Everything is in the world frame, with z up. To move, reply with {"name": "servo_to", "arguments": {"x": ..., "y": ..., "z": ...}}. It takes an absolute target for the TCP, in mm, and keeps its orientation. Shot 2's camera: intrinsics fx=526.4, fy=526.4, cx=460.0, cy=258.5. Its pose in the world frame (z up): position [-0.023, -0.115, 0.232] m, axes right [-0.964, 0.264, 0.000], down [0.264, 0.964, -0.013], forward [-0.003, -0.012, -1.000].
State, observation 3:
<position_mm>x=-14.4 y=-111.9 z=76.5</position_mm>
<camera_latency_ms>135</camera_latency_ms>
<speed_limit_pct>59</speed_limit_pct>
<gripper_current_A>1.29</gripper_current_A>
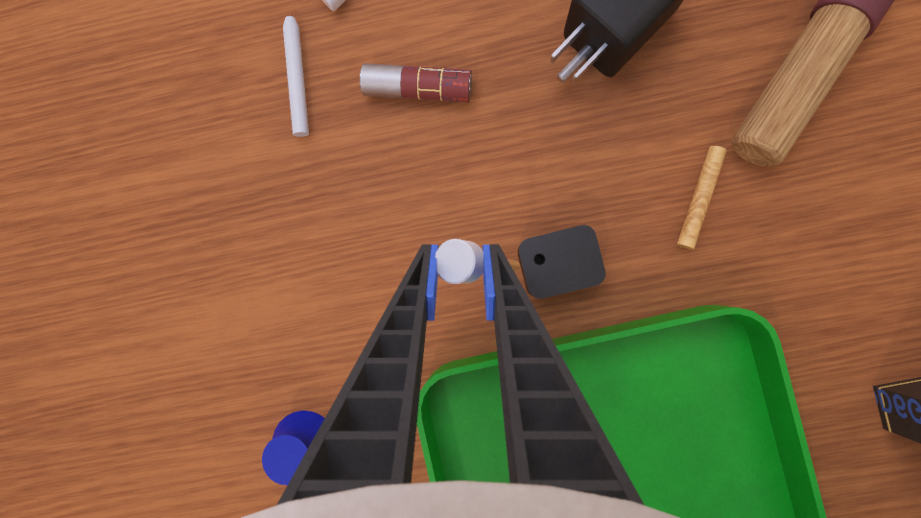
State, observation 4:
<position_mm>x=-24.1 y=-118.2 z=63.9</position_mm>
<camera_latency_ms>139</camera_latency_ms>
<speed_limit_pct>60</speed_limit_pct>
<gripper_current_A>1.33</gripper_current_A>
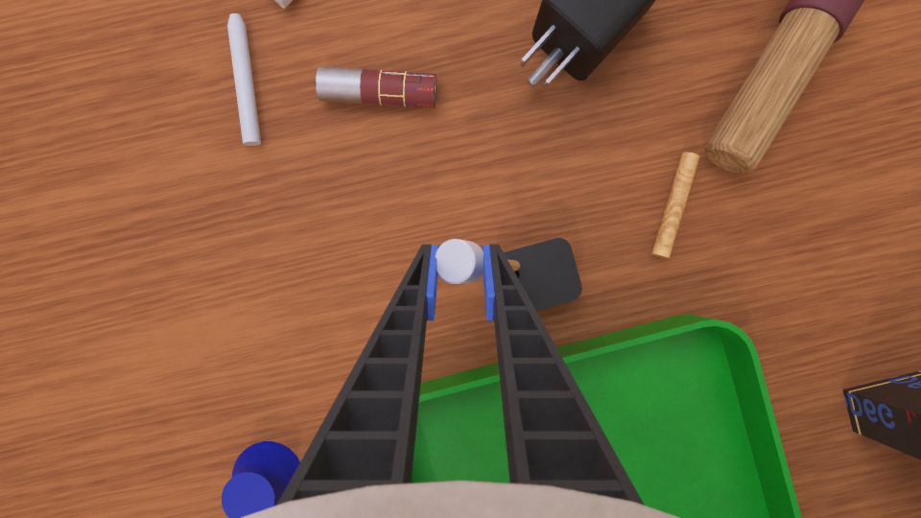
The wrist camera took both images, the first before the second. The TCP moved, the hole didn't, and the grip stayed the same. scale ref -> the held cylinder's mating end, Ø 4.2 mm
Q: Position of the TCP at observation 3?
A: x=-14.4 y=-111.9 z=76.5
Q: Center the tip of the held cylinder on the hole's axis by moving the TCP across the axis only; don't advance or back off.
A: {"name": "servo_to", "arguments": {"x": -23.2, "y": -114.5, "z": 63.9}}
